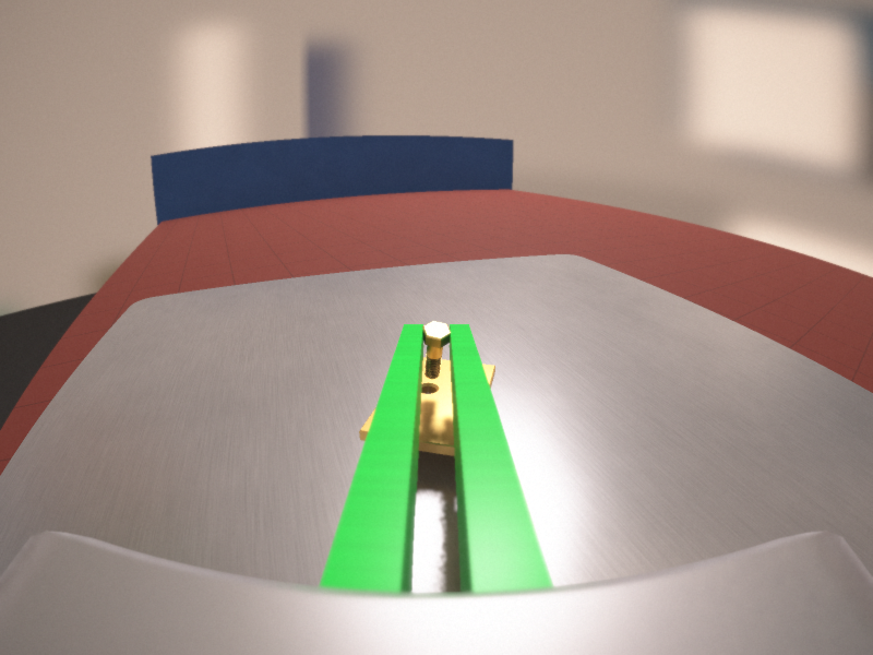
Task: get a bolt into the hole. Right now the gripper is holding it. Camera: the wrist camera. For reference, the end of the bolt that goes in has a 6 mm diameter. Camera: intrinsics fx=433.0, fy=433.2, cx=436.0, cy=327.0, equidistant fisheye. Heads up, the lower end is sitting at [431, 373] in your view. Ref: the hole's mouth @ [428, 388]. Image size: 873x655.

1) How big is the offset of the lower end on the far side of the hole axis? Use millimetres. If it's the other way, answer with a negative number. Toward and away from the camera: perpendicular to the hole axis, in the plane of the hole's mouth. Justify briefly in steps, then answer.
Lower end at [431, 373], hole at [428, 388]
Gap along the axis ≈ 8.5 mm
Pushed straight in, it lands at [431, 393]
Its miss has a component of 4.7 px towards the camera
Scale that way ≈ 1.29 px/mm
Offset = 4.7 / 1.29 = 3.6 mm
=> -3.6

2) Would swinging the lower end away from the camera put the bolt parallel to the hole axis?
No

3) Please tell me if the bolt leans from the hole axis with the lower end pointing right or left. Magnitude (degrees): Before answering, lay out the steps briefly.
Lower end at [431, 373]
20 mm back along its center line: [436, 334]
If it were straight, that would be at [431, 325]
The difference has a component of 4.6 px right
At about 2.8 px/mm, that's 4.6 / 2.8 = 1.6 mm
Its upper end leans asin(1.6 / 20) = 5° that way, so its lower end points left
=> Left, 5°

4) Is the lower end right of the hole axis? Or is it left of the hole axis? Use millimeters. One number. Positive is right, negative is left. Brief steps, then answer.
Lower end at [431, 373], hole at [428, 388]
Gap along the axis ≈ 8.5 mm
Pushed straight in, it lands at [431, 393]
Its miss has a component of 3.9 px right
Scale that way ≈ 2.53 px/mm
Offset = 3.9 / 2.53 = 1.5 mm
=> 1.5
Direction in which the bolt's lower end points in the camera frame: [-0.09, 0.77, 0.63]
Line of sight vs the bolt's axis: 44°
